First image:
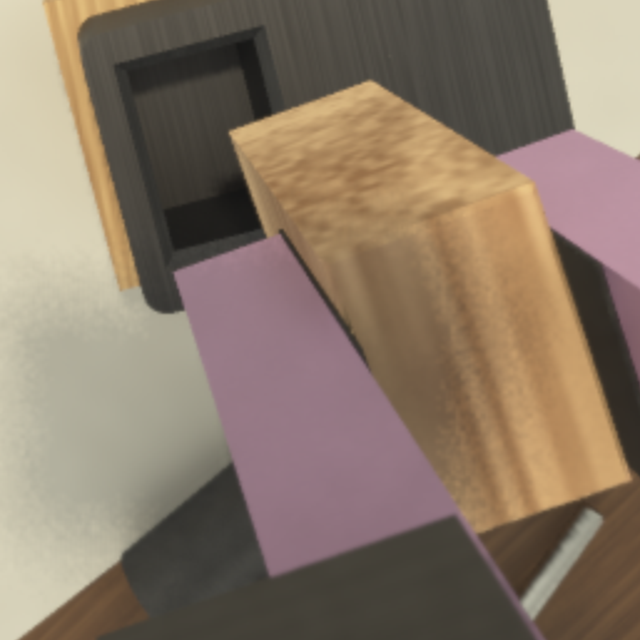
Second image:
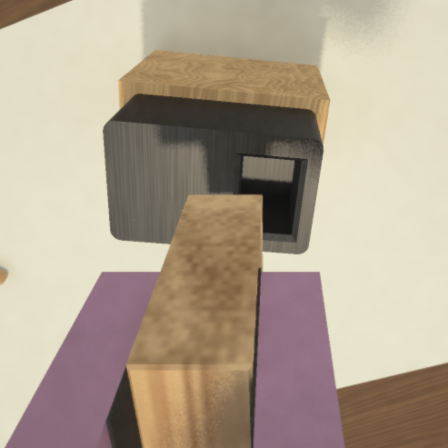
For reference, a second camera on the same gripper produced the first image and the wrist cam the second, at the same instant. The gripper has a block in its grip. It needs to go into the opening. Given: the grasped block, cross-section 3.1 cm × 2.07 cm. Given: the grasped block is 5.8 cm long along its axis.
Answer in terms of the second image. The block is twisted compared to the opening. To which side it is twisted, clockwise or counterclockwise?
Counterclockwise
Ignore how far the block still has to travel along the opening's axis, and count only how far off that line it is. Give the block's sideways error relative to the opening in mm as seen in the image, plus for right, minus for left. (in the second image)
-12 mm
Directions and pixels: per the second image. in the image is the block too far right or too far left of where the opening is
too far left
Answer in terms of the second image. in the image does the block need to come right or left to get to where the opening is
right
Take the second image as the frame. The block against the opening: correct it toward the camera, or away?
away
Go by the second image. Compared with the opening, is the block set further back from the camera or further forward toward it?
Further forward
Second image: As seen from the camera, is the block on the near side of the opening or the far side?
near
